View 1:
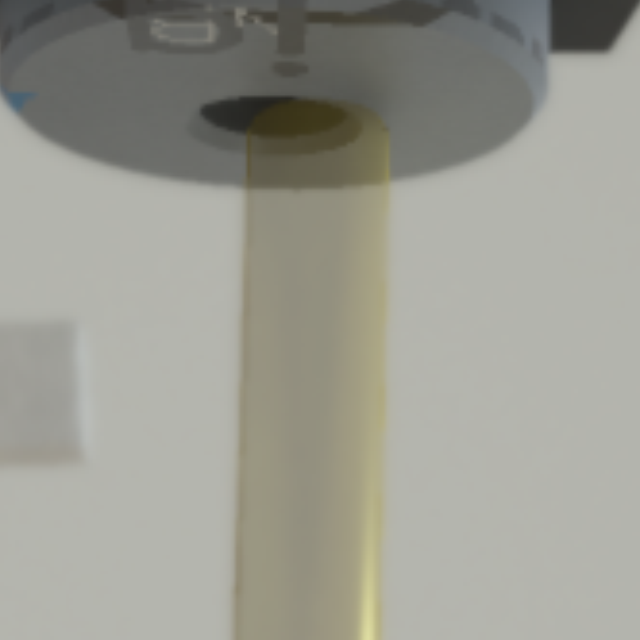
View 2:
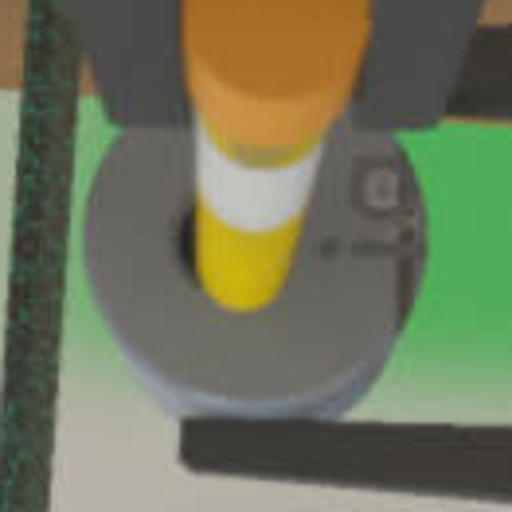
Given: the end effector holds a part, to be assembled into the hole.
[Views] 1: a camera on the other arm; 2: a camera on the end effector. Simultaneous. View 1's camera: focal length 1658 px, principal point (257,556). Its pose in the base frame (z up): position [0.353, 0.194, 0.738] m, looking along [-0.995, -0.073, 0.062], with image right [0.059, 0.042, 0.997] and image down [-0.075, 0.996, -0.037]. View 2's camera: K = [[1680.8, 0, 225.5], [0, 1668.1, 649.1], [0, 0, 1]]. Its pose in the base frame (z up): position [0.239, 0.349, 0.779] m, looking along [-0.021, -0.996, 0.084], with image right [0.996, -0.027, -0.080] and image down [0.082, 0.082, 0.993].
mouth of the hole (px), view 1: (272,127)
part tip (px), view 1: (318,123)
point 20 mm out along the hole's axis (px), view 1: (266,391)
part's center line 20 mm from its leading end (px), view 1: (312,389)
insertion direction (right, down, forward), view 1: [0.03, -1.00, 0.08]
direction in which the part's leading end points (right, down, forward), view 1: [0.03, -0.99, 0.12]
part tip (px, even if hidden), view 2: (243,266)
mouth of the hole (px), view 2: (225,237)
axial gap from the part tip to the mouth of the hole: 0.3 mm
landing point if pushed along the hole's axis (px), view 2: (243,266)
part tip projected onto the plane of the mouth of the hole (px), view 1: (318,119)

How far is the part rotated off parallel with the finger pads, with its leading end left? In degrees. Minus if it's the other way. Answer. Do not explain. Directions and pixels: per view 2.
2.3

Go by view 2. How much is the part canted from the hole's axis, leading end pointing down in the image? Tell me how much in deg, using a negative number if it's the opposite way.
0.0

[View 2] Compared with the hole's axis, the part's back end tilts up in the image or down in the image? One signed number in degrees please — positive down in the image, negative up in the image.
0.0

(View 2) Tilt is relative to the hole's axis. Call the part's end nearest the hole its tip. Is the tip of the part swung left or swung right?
It's swung left.

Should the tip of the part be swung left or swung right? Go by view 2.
It should be swung right.

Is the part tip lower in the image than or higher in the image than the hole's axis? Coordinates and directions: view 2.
lower
